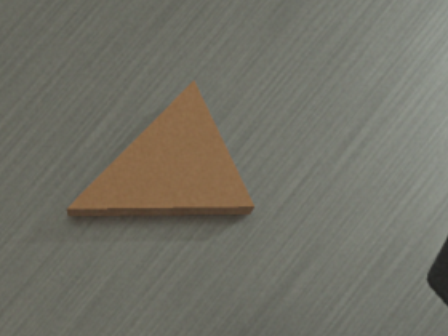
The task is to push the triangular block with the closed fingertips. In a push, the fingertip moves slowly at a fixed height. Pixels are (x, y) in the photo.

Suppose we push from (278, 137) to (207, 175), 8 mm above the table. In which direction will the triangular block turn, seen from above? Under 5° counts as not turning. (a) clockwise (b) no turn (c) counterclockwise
a
